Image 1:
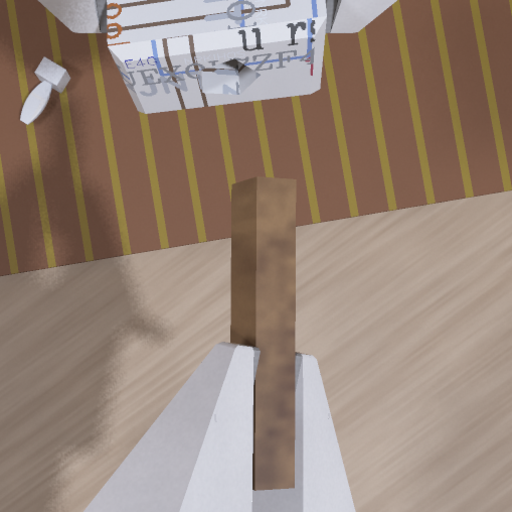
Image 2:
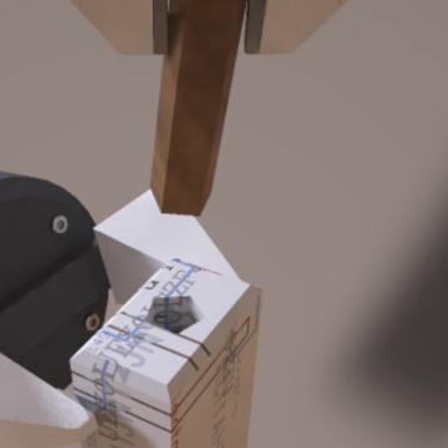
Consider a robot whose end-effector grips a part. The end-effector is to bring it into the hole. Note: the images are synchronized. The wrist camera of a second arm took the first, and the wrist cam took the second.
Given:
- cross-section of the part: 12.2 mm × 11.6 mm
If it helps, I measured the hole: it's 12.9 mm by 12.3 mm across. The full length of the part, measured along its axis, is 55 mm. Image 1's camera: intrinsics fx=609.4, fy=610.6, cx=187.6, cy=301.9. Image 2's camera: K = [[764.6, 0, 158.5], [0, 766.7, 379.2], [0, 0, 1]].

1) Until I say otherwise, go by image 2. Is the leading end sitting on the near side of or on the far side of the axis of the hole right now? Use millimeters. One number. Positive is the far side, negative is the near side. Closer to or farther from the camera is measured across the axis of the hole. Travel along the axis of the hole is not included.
6.5

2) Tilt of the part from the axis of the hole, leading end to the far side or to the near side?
Far side

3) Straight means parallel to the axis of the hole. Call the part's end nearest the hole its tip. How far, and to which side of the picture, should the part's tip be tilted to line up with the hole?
6° to the right

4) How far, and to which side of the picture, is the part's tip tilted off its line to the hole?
6° to the left

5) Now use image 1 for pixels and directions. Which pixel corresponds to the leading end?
(265, 184)

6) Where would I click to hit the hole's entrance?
(227, 78)

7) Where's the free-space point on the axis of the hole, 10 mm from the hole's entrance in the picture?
(229, 124)

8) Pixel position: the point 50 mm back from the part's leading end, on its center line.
(264, 452)

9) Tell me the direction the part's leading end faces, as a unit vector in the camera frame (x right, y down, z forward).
[0.01, -1.00, 0.03]

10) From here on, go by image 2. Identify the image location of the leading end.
(180, 196)

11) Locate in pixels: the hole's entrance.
(174, 313)

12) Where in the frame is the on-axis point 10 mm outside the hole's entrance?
(174, 275)

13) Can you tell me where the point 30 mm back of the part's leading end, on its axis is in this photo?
(201, 55)

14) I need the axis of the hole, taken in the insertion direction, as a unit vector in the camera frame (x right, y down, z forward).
[0.02, 0.70, 0.71]

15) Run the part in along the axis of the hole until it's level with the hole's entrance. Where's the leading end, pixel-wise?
(180, 293)

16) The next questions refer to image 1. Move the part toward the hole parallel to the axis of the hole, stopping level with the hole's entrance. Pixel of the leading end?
(257, 68)

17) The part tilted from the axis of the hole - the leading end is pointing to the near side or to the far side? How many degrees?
Near side, 10°

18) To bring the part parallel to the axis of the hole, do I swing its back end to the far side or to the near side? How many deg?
Near side, 10°

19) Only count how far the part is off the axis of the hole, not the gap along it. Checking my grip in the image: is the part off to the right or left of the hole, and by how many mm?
Right, 6.2 mm

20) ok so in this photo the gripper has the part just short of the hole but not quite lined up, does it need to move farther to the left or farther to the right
farther to the left
